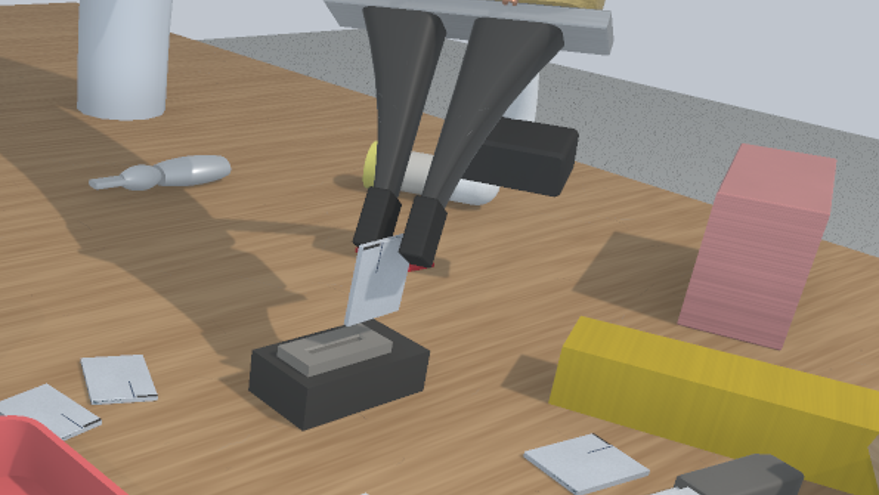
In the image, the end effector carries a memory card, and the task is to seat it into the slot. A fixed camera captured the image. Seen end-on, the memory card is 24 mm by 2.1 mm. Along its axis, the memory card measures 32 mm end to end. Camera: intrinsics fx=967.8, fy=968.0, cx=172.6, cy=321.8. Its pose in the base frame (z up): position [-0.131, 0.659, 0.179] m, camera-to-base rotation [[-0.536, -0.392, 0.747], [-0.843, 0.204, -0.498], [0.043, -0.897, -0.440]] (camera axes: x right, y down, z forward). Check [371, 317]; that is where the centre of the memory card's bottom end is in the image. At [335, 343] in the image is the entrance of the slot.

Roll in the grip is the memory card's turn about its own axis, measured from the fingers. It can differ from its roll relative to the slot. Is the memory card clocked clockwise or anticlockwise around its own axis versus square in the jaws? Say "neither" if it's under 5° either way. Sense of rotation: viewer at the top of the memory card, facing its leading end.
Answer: clockwise

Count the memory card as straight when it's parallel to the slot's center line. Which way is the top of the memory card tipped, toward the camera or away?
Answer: toward

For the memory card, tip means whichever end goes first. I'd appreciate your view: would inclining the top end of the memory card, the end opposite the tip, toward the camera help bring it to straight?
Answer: No

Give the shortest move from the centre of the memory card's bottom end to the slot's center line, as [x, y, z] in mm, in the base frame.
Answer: [5.1, 10.6, 0.0]

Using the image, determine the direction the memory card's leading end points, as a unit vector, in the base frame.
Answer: [0.13, -0.05, -0.99]

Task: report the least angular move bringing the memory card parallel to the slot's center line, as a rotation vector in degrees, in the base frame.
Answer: [3, 7, 0]

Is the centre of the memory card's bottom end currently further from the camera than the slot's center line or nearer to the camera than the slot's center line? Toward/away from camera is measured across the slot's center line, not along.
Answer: further

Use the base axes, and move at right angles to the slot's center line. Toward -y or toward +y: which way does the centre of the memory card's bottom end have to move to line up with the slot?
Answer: +y

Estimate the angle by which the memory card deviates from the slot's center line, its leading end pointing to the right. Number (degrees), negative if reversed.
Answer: -3

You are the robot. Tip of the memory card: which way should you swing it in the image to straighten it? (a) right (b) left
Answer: a

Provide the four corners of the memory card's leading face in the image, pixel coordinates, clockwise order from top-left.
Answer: [343, 324], [394, 307], [398, 310], [347, 327]

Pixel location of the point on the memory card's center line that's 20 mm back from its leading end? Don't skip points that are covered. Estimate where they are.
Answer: [381, 269]

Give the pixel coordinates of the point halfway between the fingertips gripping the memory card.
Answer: [391, 255]

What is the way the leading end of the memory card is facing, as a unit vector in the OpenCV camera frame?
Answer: [-0.07, 0.83, 0.56]

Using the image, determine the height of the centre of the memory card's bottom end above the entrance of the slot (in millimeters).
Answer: 10.3

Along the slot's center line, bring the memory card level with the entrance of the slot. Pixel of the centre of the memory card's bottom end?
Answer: [367, 343]
